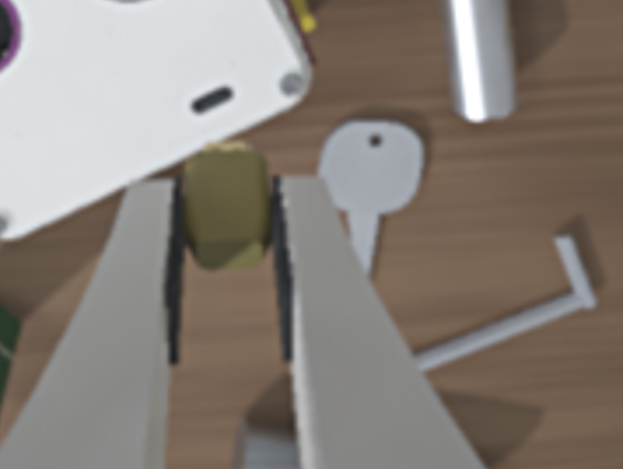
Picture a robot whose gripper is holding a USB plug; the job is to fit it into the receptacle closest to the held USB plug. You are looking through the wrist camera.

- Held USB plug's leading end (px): (226, 147)
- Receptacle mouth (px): (212, 100)
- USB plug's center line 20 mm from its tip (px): (227, 212)
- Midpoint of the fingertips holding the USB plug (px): (227, 209)
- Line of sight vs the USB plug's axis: 30 degrees
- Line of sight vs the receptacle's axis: 25 degrees
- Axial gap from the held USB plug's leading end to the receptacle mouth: 22.1 mm
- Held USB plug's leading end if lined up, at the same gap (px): (216, 152)
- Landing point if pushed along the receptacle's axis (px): (221, 95)

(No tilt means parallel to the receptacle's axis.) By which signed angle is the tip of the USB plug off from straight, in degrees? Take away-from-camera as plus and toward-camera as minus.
-2°

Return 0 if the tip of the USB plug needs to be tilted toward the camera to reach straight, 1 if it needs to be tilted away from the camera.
1

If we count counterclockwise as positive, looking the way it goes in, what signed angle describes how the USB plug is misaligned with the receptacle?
-25°

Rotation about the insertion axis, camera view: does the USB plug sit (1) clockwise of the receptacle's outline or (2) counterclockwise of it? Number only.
1

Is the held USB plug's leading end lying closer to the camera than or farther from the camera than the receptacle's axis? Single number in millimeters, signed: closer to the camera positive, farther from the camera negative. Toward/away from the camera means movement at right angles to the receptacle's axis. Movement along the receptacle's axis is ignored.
0.8
